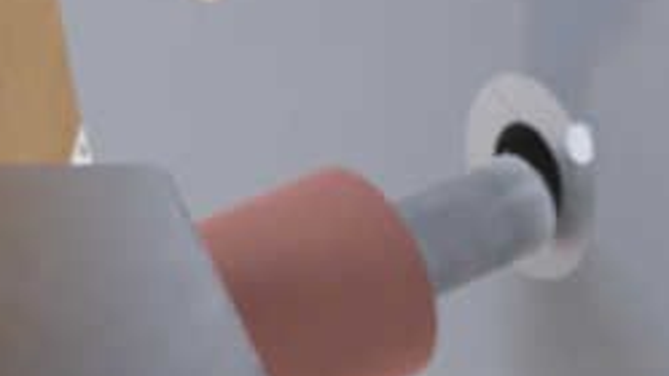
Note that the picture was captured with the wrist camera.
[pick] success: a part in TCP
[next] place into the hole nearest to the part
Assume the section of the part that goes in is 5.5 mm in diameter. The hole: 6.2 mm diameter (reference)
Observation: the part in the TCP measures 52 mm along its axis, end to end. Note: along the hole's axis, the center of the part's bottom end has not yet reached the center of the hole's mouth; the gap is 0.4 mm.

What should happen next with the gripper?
Tilt the part's back end 8 deg up in the image, pivoting on its leading end. Move the part 1.1 mm up in the image. Then guide it straight in.

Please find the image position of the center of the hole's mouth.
(528, 177)

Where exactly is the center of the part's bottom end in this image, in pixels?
(531, 197)

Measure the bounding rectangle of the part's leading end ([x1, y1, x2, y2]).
[508, 164, 556, 231]

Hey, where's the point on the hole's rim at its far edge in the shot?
(497, 186)

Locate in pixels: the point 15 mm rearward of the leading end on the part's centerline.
(301, 301)

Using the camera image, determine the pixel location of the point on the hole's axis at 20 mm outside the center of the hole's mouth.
(197, 267)

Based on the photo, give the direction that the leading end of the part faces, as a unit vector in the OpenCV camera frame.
[0.87, -0.38, 0.33]

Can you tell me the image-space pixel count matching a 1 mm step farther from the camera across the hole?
10.6

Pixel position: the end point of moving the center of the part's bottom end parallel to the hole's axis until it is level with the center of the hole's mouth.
(538, 196)

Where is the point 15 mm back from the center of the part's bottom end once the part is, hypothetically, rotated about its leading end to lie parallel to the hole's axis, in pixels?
(286, 265)

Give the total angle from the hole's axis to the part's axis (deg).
8 deg
